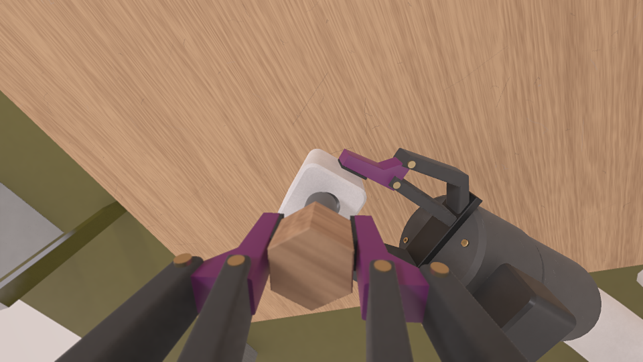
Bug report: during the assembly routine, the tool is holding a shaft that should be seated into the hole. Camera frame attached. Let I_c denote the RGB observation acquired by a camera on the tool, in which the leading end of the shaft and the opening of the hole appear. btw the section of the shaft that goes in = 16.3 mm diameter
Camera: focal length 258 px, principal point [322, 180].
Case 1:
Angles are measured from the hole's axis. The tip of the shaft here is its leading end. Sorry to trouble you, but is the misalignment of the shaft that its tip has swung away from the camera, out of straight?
Yes
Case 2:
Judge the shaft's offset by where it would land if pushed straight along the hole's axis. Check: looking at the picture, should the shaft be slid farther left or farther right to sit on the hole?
Farther right
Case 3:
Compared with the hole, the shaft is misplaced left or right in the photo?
Left
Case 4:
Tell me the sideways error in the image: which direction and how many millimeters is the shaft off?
Left, 2 mm
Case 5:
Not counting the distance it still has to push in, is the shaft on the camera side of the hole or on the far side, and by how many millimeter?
On the camera side, 2 mm.
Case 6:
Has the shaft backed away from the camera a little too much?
No
